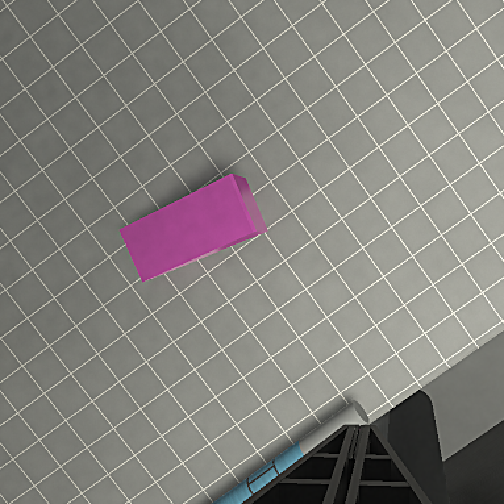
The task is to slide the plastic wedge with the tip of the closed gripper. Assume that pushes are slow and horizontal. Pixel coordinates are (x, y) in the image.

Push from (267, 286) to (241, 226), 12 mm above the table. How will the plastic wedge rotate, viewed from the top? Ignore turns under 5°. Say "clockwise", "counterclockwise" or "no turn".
counterclockwise
